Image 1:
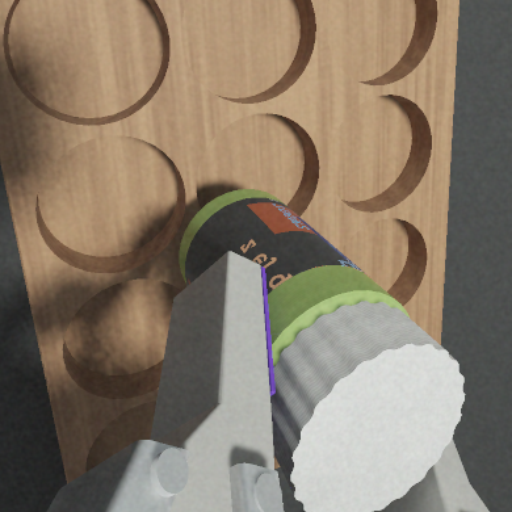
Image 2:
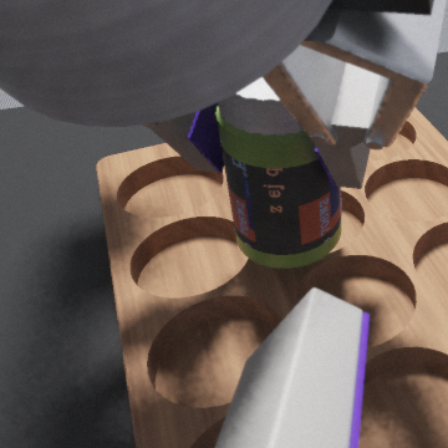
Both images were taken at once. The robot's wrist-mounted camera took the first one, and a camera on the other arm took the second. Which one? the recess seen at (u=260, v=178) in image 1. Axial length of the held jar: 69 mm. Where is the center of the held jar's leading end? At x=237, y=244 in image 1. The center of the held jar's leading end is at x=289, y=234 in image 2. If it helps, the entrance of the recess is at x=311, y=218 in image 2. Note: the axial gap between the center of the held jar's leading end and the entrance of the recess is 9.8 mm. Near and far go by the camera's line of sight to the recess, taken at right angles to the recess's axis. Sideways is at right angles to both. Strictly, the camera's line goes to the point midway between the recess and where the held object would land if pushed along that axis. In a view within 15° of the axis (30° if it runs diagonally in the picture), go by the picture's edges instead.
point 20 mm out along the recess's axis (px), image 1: x=286, y=200
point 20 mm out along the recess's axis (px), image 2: x=306, y=180
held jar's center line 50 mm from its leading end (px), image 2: x=280, y=121
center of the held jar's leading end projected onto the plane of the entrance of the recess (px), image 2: x=292, y=253
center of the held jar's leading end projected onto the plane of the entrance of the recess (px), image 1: x=227, y=230
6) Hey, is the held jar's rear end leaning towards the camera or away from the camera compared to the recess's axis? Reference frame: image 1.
away
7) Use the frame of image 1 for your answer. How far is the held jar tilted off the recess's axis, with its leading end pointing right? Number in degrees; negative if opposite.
-0.3
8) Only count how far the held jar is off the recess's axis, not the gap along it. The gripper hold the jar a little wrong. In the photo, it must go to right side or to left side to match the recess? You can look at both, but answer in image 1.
Right side
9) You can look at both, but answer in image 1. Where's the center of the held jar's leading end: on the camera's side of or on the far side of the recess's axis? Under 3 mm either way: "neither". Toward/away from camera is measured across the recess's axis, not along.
far side
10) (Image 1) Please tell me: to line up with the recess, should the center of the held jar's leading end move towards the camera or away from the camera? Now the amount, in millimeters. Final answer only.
towards, 5.5 mm
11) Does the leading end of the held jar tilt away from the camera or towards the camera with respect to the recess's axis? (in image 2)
away
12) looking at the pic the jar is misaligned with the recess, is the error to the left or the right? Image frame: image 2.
to the left
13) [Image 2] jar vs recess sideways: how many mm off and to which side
8.8 mm, left
